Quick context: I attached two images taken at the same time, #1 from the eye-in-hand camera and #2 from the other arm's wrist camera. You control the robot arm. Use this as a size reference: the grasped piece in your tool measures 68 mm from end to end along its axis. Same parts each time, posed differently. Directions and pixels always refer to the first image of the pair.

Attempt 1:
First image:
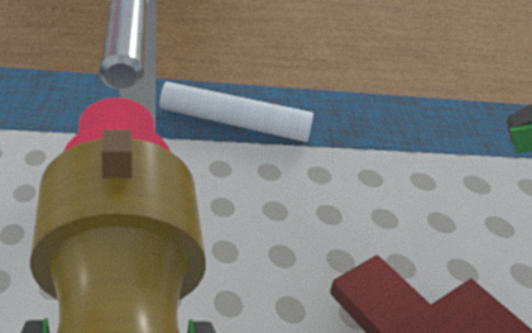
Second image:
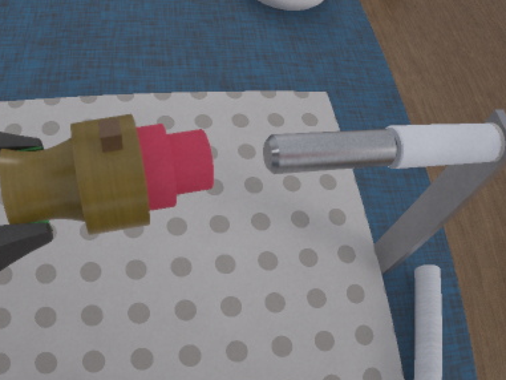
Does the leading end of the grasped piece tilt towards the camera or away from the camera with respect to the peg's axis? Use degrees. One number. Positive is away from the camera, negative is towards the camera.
-1.7
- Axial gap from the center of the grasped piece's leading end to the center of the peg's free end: 22.1 mm

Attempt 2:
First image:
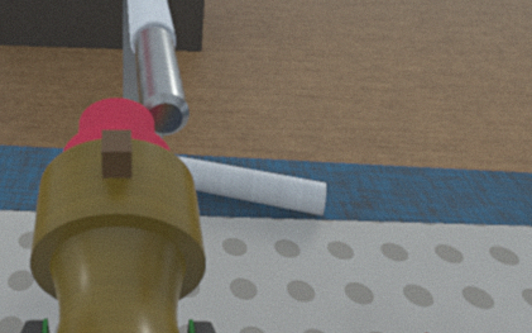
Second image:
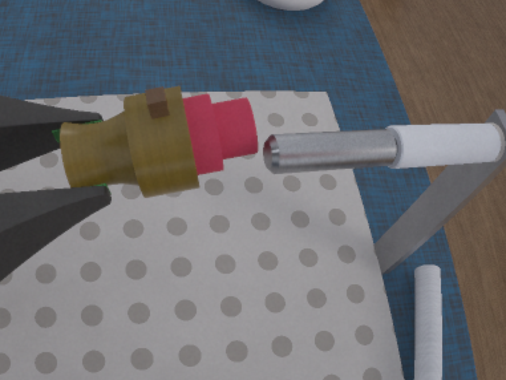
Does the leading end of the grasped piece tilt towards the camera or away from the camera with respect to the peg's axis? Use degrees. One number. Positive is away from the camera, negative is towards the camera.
-12.0
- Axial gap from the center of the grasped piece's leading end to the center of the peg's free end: 2.5 mm

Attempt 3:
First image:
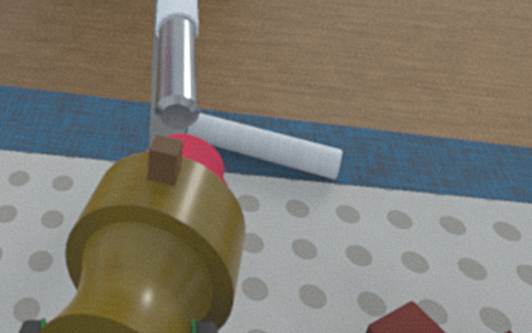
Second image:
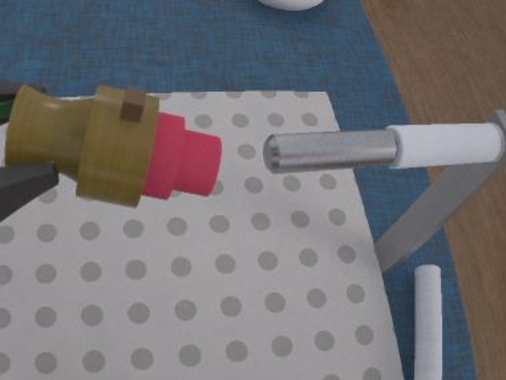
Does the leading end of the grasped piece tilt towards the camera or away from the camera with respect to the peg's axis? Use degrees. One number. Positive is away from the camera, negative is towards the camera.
10.0
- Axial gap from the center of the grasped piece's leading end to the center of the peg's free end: 20.2 mm
